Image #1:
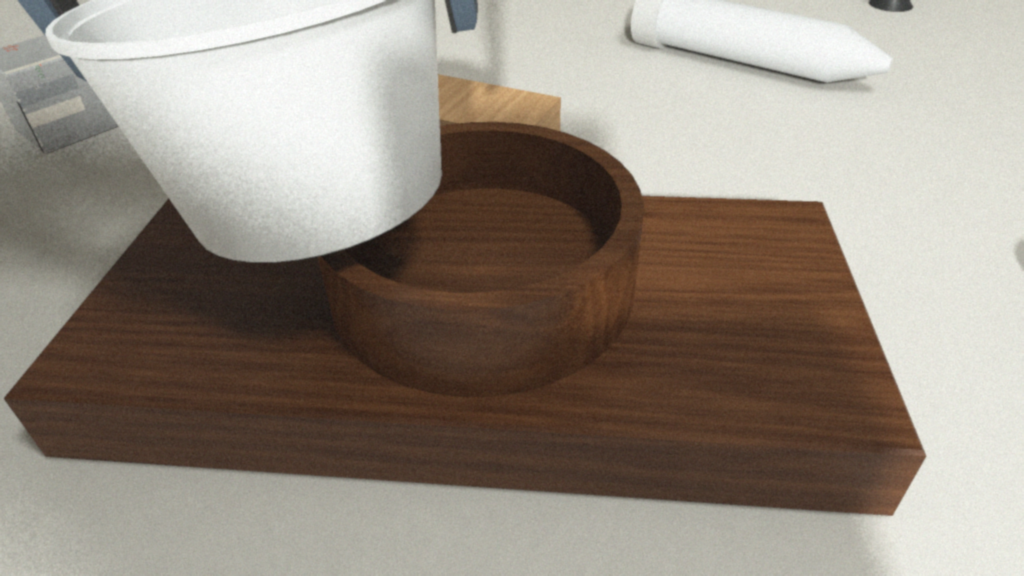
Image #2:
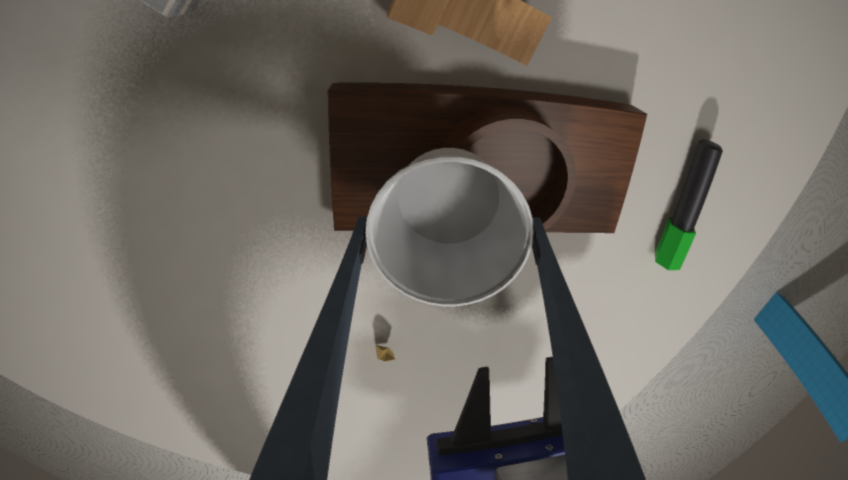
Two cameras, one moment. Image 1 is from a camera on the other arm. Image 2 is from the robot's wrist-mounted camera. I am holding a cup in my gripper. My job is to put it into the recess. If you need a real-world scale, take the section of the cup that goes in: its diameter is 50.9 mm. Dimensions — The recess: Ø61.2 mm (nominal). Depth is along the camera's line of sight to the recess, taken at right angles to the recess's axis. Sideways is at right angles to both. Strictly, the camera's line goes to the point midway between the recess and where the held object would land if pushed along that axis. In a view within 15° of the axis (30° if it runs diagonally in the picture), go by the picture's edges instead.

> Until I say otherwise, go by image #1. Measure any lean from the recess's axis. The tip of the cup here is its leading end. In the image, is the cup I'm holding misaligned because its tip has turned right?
Yes

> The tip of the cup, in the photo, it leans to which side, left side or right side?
right

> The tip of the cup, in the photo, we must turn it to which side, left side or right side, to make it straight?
left

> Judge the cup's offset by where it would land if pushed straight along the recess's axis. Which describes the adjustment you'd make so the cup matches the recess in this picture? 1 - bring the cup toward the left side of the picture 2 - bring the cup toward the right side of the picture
2

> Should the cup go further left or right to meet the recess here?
right

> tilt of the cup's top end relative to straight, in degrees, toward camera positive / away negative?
-7°

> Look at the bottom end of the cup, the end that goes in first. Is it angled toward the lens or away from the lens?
toward

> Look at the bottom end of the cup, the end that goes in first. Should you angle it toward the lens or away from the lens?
away
